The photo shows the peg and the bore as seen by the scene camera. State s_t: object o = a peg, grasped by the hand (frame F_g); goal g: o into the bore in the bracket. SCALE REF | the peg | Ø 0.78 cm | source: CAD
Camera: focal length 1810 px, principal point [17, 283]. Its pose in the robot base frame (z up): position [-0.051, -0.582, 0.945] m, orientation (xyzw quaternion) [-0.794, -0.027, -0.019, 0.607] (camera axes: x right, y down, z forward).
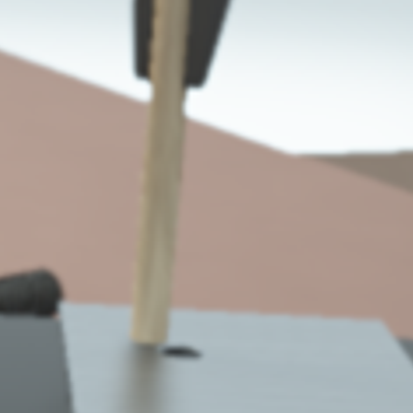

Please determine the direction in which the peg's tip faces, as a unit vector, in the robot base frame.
[0.00, 0.00, -1.00]
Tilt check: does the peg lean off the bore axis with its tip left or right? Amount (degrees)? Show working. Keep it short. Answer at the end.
Tip at [148, 338]
50 mm back along its center line: [168, 95]
If it were straight, that would be at [169, 96]
The difference has a component of 1.1 px left
At about 5.09 px/mm, that's 1.1 / 5.09 = 0.2 mm
Its tail end leans asin(0.2 / 50) = 0° that way
=> 0°
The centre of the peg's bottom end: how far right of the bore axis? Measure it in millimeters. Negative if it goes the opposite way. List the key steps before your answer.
Tip at [148, 338], bore at [180, 351]
Gap along the axis ≈ 1.1 mm
Pushed straight in, it lands at [148, 343]
Its miss has a component of 33.1 px left
Scale that way ≈ 4.93 px/mm
Offset = 33.1 / 4.93 = 6.7 mm
=> -6.7
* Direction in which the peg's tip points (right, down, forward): [-0.06, 0.96, 0.26]
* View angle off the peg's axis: 74°
